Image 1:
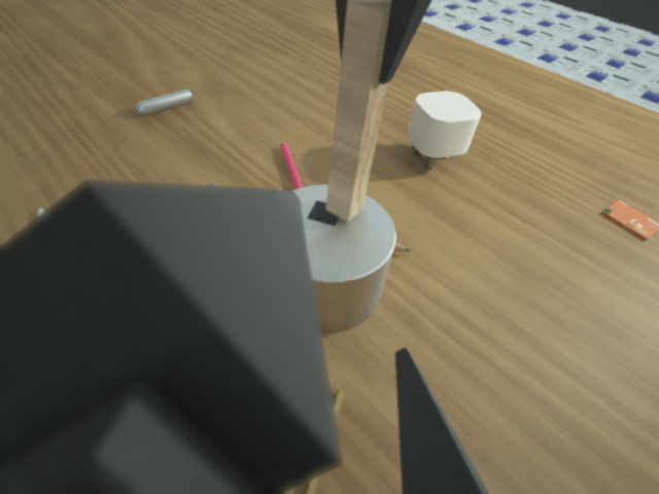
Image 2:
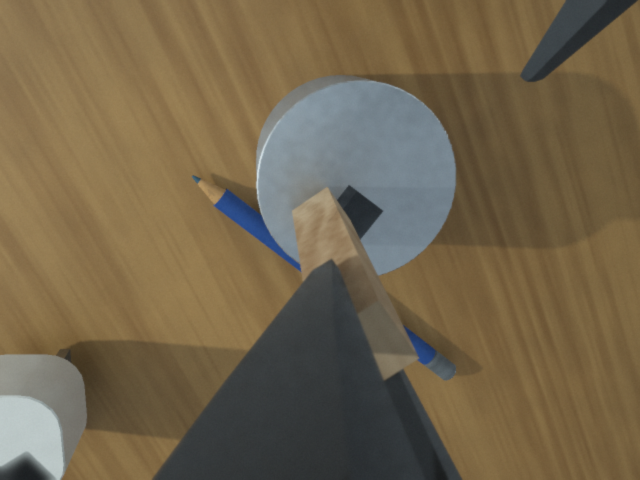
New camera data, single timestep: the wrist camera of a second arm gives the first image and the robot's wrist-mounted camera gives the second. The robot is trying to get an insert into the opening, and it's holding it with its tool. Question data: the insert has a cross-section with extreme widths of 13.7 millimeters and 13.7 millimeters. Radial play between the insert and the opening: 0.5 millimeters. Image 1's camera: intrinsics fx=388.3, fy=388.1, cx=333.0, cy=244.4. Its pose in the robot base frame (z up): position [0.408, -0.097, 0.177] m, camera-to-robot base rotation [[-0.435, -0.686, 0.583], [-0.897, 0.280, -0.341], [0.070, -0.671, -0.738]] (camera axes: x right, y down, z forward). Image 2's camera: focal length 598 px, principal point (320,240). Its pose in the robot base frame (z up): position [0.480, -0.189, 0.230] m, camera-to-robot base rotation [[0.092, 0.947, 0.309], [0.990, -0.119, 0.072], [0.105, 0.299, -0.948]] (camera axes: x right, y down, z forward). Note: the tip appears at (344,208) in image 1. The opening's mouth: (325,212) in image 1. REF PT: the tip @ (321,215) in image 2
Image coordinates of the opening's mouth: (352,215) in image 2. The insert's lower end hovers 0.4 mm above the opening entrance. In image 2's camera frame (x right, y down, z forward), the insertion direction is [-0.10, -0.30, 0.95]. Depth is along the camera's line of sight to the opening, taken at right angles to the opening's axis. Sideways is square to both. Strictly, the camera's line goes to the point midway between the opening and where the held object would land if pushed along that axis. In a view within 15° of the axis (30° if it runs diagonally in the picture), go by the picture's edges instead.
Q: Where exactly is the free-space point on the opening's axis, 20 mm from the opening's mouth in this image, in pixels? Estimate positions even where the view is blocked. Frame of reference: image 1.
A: (327,181)
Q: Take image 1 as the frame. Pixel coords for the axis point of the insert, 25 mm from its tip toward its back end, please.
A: (350,168)
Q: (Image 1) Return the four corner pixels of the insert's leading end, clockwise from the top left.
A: (325,209), (341,196), (363,208), (348,222)
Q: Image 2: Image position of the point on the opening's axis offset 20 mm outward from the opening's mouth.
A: (363,233)
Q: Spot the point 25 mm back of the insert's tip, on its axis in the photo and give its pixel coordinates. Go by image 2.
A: (329,238)
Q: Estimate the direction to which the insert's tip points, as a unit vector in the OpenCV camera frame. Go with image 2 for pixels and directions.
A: [-0.08, -0.30, 0.95]
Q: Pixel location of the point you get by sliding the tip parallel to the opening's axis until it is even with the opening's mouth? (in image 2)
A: (321,215)
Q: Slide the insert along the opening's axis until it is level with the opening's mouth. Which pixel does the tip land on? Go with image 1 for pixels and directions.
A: (344,209)
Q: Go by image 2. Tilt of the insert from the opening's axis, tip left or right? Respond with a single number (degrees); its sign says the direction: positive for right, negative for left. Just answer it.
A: 1.0
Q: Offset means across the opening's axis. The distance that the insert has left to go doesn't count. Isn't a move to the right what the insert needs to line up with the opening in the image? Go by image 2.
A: Yes
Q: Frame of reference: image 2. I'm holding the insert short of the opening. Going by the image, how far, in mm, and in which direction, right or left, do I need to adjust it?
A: 8.9 mm, right
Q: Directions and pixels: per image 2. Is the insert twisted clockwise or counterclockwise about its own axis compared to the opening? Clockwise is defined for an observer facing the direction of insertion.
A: clockwise
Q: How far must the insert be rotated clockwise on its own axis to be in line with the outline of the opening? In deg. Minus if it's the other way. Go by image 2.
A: -18.3
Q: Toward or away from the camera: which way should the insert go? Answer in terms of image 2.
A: Away from the camera
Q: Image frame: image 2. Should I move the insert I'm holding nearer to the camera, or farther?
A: I should move it farther.
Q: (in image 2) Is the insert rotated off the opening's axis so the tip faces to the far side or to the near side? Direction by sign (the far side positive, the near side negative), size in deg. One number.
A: 0.8
